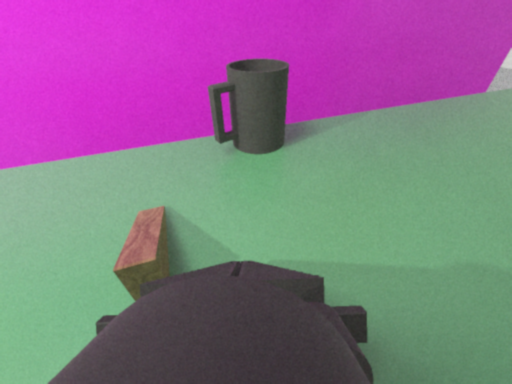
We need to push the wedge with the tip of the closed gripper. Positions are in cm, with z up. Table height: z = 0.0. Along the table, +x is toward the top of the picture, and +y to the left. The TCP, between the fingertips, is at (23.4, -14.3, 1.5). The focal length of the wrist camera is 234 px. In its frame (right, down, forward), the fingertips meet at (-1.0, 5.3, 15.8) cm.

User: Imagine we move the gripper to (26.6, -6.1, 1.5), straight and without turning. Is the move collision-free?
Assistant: No

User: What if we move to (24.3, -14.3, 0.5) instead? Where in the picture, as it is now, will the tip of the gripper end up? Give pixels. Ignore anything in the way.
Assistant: (242, 266)
